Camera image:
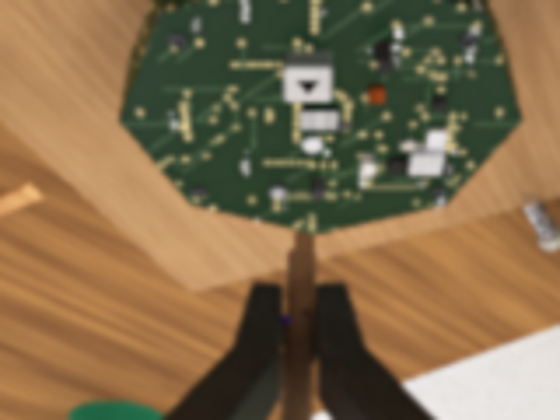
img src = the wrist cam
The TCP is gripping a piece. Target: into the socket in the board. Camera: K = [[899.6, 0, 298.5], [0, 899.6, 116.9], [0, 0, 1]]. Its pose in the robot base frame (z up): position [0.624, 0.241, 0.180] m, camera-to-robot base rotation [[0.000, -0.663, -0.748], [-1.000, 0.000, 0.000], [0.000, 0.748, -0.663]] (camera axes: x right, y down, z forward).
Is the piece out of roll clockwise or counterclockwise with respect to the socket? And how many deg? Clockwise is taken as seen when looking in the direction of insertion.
Can't tell exactly from this view: probably between 60° clockwise and 3° counterclockwise. I'd look again from closer, or from another side.
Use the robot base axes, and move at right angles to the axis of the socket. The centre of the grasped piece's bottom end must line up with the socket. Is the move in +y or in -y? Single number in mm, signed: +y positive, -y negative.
-1.4
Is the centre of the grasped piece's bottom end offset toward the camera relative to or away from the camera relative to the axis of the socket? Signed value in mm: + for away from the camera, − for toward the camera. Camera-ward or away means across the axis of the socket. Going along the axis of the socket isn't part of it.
0.2
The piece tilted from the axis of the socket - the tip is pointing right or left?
Right
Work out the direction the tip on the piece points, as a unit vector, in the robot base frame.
[0.00, -0.04, -1.00]
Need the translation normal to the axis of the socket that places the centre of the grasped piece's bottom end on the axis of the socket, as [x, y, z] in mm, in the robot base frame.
[0.3, -1.4, 0.0]
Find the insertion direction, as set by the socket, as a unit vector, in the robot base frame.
[0.00, 0.00, -1.00]
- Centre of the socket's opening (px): (308, 85)
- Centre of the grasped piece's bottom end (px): (303, 234)
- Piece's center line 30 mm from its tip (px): (297, 367)
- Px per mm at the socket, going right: 4.1
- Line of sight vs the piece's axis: 56°
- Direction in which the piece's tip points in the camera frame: [0.04, -0.75, 0.66]
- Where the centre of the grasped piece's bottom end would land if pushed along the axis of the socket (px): (302, 85)
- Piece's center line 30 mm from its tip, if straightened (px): (303, 367)
